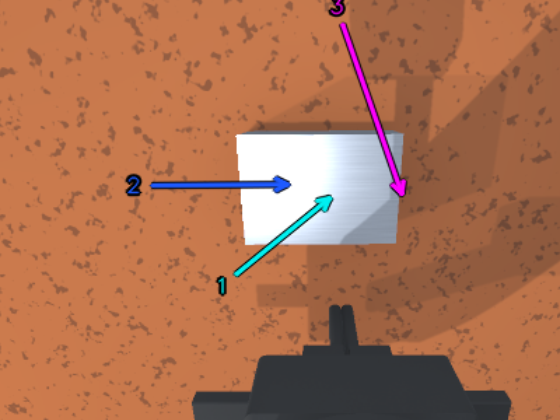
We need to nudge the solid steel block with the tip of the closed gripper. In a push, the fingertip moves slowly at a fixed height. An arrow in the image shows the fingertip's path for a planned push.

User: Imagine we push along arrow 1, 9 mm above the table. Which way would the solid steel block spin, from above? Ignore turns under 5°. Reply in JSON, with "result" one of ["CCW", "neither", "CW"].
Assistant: {"result": "neither"}
